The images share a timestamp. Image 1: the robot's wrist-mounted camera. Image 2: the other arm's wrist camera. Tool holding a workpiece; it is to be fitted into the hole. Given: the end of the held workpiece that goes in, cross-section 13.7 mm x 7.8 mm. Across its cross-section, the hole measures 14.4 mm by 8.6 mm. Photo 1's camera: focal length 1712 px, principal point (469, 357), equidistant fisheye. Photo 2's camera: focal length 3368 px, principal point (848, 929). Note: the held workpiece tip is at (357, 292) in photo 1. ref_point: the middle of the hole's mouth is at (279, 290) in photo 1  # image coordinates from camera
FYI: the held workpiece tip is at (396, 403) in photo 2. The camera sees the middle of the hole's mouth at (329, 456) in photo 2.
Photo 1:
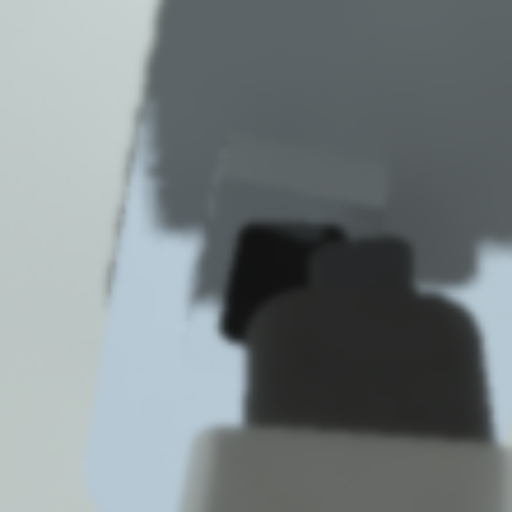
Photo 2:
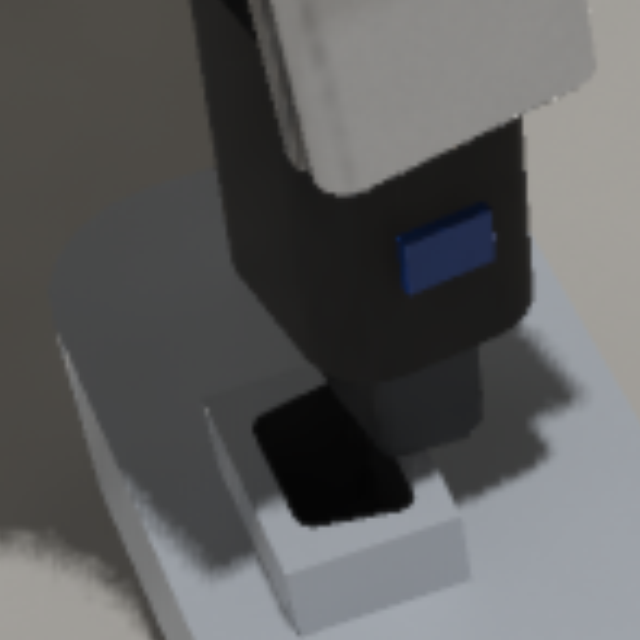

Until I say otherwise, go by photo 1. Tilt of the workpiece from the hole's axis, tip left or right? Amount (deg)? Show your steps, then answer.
Tip at (357, 292)
10 mm back along its center line: (360, 374)
If it were straight, that would be at (354, 372)
The difference has a component of 5.5 px right
At about 13.48 px/mm, that's 5.5 / 13.48 = 0.4 mm
Its rear end leans asin(0.4 / 10) = 2° that way, so its tip points left
So: left, 2°

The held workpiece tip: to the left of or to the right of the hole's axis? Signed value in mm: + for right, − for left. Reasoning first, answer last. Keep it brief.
Tip at (357, 292), hole at (279, 290)
Gap along the axis ≈ 1.0 mm
Pushed straight in, it lands at (357, 285)
Its miss has a component of 77.1 px right
Scale that way ≈ 12.6 px/mm
Offset = 77.1 / 12.6 = 6.1 mm
So: +6.1

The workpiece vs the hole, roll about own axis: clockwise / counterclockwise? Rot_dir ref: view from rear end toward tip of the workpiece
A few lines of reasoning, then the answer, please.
Across its tip, its midline runs from (316, 291) to (397, 293)
Matched to the hole, that would run from (316, 286) to (396, 299)
So it's rolled about 10° counterclockwise
So: counterclockwise

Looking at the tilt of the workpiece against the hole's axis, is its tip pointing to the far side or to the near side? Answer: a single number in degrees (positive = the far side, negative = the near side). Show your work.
If it were straight, the workpiece would be seen about 36° from end-on
It's seen about 37° from end-on
Its rear end leans 37 - 36 = 1° to the far side, so its tip points to the near side
So: -1

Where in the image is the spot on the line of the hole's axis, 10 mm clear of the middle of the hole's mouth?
(272, 369)

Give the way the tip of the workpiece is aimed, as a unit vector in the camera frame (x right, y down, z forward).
[-0.08, -0.63, 0.77]

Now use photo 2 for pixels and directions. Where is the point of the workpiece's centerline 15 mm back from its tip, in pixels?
(378, 244)

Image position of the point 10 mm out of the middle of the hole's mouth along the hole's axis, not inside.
(309, 353)

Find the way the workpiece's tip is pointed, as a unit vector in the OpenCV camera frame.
[-0.03, 0.60, 0.80]

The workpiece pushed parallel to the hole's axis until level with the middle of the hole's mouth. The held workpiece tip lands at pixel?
(398, 413)

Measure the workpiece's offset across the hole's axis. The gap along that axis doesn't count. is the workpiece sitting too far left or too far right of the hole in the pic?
too far right

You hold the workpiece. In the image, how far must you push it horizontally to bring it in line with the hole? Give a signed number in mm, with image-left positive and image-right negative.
+5.4 mm
